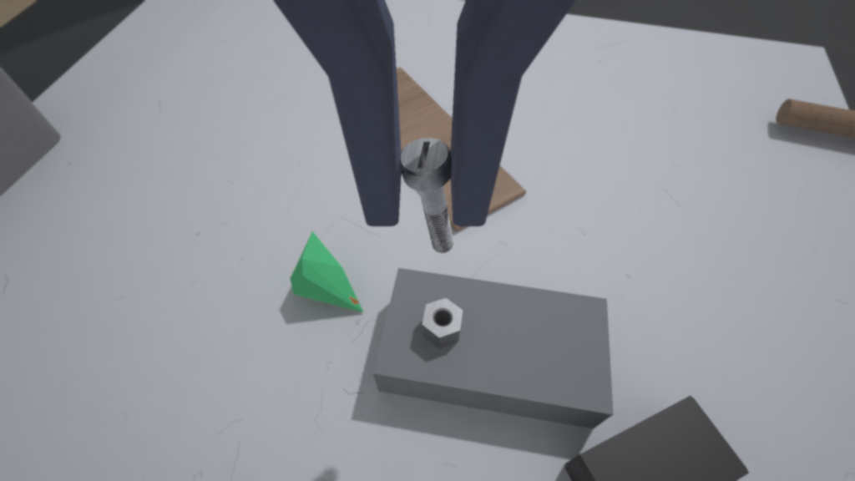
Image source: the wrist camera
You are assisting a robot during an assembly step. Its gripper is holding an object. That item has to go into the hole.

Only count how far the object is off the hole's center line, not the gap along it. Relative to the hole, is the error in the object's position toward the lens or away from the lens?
Toward the lens

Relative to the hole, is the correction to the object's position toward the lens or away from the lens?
Away from the lens
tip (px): [443, 244]
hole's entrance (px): [442, 317]
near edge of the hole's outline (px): [442, 325]
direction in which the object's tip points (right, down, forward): [0.14, 0.56, 0.82]
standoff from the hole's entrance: 48 mm
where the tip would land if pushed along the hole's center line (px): [438, 327]
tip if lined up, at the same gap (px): [448, 231]
